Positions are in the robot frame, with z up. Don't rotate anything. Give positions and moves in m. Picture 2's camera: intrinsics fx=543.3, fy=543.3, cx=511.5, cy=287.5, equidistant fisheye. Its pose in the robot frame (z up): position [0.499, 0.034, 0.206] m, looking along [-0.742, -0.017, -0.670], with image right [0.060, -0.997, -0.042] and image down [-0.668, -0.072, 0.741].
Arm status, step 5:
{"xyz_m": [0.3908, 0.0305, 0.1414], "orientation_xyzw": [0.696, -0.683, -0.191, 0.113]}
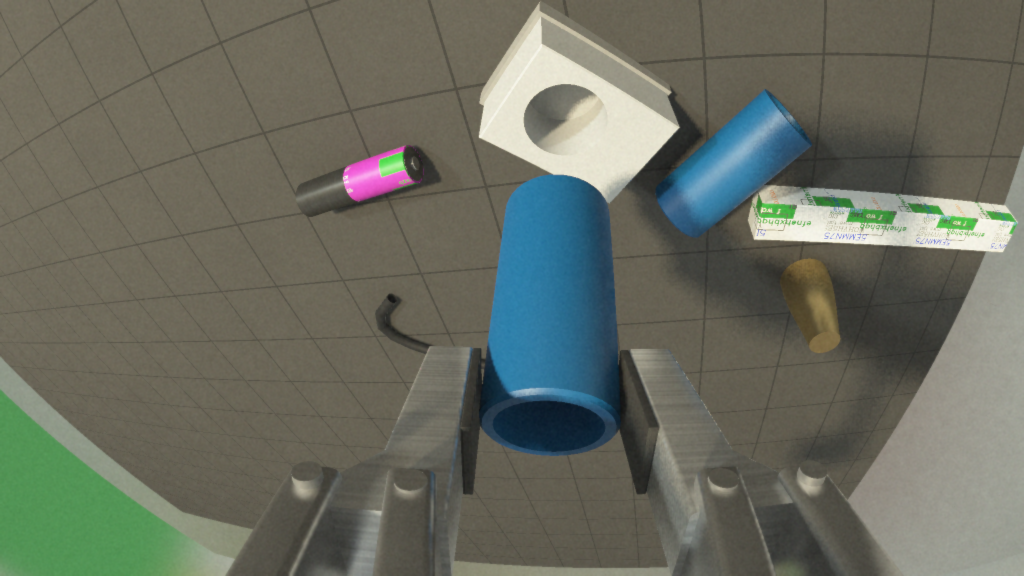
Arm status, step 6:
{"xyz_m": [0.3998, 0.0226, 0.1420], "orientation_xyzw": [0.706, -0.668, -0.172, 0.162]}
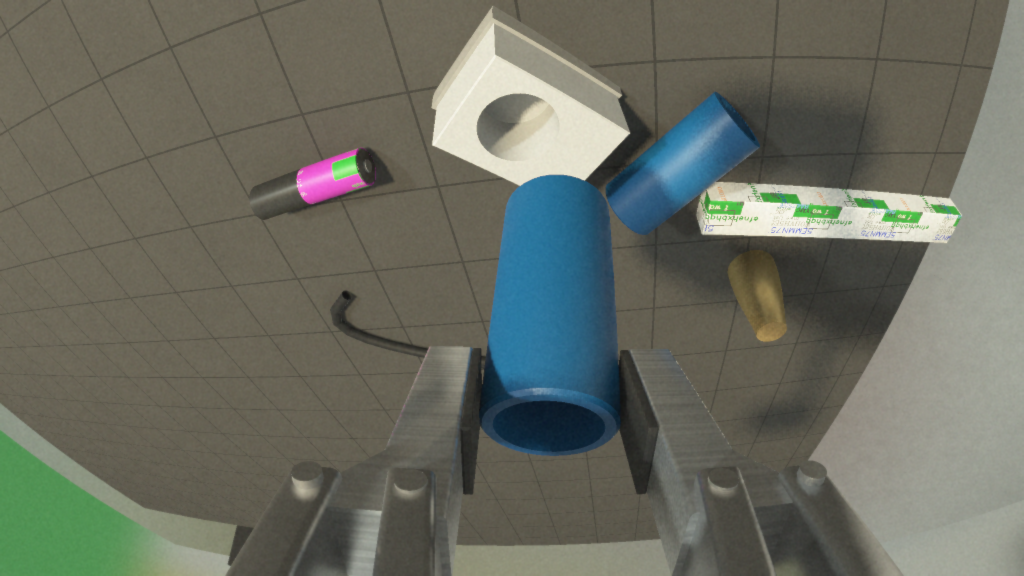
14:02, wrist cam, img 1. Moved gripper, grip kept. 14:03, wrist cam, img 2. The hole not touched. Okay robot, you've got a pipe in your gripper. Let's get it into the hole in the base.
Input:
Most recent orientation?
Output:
[0.706, -0.668, -0.172, 0.162]
